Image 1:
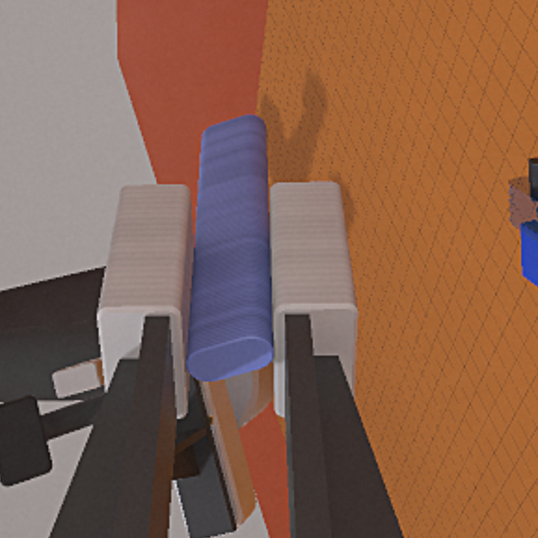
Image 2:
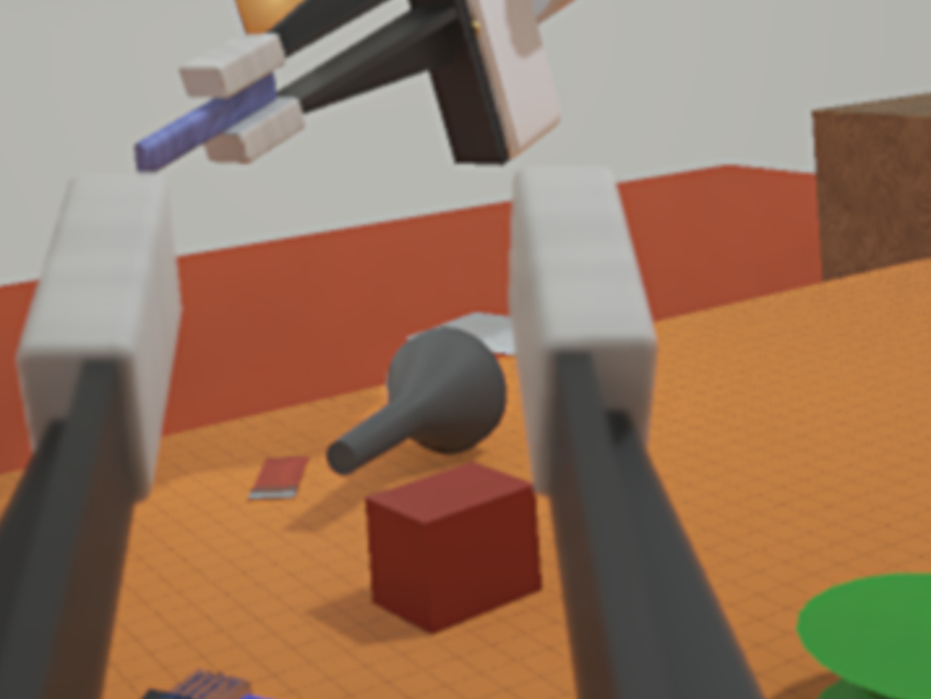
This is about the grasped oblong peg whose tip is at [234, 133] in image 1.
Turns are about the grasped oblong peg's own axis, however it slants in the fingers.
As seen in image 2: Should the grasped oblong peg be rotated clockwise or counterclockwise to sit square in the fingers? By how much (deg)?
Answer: counterclockwise, 19 deg
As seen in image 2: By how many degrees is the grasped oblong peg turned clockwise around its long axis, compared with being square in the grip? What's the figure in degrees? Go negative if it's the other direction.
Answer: 19
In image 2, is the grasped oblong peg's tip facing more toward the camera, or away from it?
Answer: toward
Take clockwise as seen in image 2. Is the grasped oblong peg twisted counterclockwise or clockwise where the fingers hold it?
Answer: clockwise
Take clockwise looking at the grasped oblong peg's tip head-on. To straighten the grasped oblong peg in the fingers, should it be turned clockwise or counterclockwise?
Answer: counterclockwise
